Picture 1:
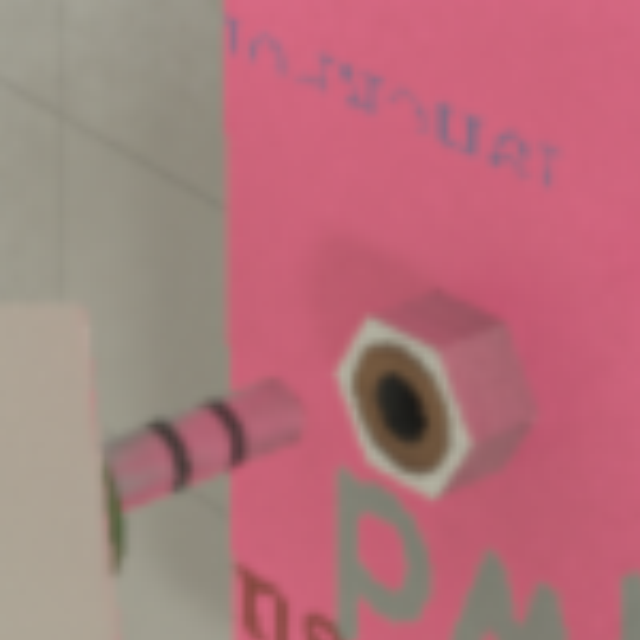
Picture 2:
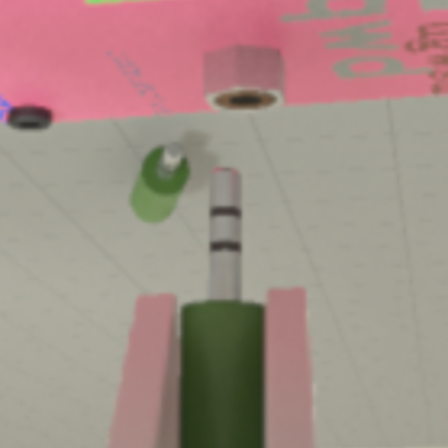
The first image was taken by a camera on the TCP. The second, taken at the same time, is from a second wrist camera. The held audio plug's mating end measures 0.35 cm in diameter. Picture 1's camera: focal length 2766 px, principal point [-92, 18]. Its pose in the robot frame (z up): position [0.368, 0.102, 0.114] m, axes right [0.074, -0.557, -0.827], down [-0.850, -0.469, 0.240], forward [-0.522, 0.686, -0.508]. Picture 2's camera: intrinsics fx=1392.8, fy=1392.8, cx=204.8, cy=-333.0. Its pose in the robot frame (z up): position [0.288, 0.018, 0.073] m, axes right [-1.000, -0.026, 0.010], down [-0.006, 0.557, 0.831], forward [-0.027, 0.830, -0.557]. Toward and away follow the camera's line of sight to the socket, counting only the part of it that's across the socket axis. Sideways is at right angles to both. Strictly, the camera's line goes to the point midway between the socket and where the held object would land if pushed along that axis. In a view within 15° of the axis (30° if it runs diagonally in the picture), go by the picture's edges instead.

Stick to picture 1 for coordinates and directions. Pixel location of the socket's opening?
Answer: [401, 408]
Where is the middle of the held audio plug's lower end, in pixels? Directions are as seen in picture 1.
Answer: [287, 408]
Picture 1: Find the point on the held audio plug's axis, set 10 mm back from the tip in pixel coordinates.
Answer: [130, 470]
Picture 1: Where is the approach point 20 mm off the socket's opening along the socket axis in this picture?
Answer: [92, 538]
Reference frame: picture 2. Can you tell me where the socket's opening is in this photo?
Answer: [245, 100]
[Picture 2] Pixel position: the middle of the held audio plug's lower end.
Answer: [225, 170]
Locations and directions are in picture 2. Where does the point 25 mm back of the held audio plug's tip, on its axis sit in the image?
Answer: [224, 426]
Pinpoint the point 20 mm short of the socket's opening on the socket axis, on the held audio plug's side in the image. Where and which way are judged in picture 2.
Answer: [250, 291]
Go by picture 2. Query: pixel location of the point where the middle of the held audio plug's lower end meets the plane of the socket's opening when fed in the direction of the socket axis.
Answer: [224, 102]
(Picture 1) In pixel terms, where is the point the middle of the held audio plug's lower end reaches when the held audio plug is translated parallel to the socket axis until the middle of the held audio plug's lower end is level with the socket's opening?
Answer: [397, 363]
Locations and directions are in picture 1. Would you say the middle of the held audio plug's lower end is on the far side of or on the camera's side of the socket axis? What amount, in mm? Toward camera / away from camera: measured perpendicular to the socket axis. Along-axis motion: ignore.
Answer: Camera's side, 1.2 mm
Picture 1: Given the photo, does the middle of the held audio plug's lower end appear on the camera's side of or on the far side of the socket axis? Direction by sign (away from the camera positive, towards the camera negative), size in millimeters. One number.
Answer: -1.2
